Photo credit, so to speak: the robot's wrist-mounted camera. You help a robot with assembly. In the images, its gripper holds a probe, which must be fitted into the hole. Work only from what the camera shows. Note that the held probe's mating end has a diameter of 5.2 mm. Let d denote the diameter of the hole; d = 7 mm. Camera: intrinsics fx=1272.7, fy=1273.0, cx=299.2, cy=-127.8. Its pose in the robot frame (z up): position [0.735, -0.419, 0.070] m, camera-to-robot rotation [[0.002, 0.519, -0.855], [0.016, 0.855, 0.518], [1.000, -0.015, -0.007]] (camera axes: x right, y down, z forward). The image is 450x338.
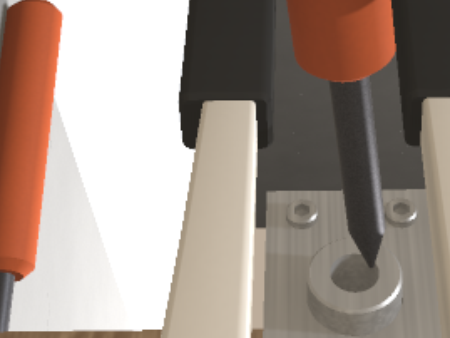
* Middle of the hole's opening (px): (354, 272)
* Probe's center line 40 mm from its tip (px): (344, 42)
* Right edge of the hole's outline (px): (379, 273)
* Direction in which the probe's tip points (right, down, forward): [0.11, 0.85, 0.52]
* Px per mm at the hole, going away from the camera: 5.6
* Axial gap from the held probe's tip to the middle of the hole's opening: 2.6 mm
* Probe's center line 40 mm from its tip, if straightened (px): (375, 40)
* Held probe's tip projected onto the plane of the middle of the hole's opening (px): (371, 278)
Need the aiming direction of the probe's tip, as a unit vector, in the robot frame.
[0.00, 1.00, 0.10]
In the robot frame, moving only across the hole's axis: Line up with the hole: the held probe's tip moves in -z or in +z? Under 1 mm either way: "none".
-z
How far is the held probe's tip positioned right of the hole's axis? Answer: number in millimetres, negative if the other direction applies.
2.3
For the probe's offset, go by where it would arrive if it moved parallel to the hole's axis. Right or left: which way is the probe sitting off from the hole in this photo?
right
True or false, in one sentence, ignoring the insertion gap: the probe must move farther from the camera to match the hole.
True, it must move farther from the camera.
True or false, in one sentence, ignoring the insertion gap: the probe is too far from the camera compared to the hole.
False, it is not too far from the camera.
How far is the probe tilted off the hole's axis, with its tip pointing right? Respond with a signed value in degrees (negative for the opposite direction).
5.5
